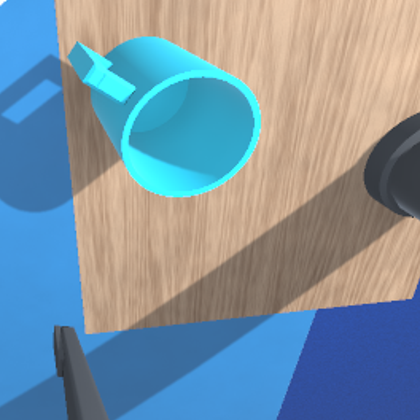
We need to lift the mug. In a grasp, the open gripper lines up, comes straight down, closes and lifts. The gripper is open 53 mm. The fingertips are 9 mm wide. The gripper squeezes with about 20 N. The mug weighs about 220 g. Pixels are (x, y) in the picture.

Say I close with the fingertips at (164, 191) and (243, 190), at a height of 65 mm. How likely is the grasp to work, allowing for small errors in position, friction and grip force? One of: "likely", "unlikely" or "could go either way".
unlikely
